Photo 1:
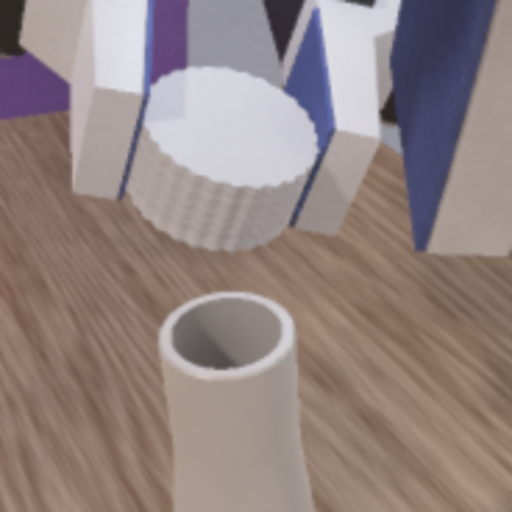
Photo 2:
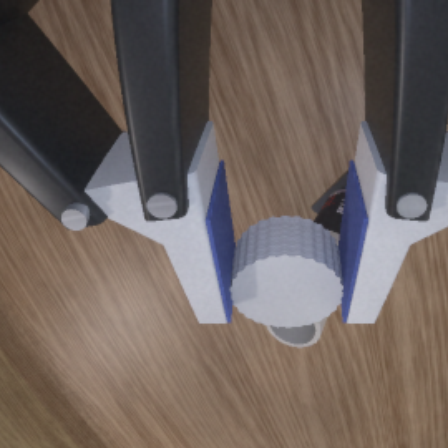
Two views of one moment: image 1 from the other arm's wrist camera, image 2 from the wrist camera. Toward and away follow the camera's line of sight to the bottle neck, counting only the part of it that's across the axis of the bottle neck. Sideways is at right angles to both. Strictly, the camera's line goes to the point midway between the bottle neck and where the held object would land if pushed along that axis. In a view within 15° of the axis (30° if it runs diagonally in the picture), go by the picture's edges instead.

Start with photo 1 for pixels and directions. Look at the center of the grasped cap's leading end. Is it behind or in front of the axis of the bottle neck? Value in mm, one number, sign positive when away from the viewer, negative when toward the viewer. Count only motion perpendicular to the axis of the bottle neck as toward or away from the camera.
27.4
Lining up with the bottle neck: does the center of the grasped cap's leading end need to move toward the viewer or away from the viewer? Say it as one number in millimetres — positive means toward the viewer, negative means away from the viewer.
27.4
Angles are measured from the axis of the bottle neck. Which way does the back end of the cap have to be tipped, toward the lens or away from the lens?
Away from the lens
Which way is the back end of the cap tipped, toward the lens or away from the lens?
Toward the lens
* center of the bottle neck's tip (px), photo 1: [226, 332]
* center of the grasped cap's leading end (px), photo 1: [209, 187]
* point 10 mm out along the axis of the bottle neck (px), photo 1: [220, 269]
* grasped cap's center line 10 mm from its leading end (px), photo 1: [226, 137]
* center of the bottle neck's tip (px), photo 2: [292, 326]
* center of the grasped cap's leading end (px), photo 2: [286, 255]
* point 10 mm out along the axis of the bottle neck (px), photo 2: [281, 349]
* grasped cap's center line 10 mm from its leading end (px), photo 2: [286, 286]
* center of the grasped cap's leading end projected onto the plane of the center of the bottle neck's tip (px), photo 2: [292, 246]
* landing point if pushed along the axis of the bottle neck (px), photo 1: [212, 214]
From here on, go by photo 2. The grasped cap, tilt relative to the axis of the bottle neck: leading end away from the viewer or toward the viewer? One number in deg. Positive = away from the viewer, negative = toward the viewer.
-5
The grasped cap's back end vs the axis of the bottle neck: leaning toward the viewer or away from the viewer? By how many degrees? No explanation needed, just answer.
away, 5 deg
